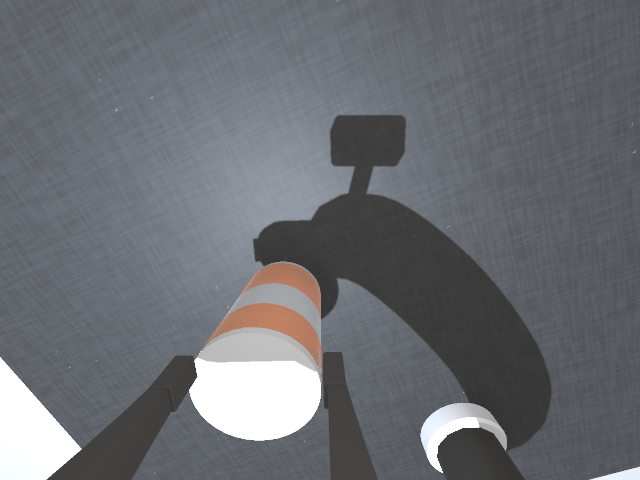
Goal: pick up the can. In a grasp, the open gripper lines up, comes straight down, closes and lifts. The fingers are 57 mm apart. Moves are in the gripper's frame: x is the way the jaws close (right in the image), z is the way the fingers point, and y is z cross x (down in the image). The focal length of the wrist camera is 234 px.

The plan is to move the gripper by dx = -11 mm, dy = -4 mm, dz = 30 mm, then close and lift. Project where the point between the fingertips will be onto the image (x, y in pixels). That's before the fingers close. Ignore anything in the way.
(252, 319)

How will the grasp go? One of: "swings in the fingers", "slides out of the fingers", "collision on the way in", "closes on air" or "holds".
slides out of the fingers
